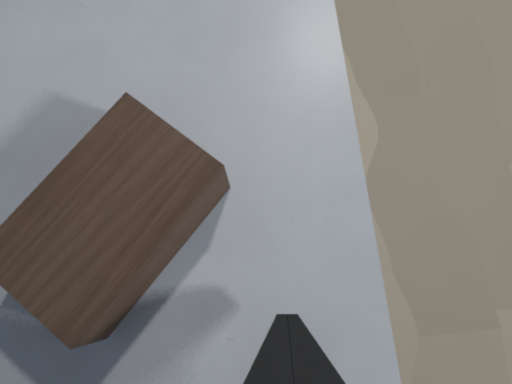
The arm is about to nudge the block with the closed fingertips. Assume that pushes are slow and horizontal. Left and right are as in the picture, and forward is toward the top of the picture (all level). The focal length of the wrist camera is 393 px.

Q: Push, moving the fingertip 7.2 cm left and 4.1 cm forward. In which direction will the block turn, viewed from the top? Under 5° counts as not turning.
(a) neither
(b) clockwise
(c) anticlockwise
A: a
